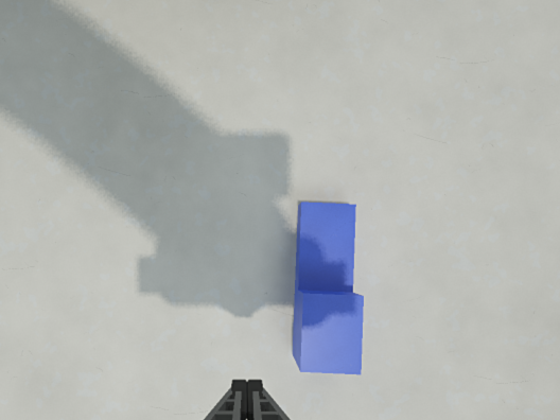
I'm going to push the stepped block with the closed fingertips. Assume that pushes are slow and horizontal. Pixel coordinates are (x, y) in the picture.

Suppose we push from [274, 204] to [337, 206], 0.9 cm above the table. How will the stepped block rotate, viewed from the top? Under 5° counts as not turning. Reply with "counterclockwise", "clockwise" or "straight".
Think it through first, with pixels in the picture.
In the picture, it goes mostly right.
The center of mass is at [324, 298].
The push's line passes above the center of mass.
Pushing right, above the center of mass, turns it clockwise.
Answer: clockwise
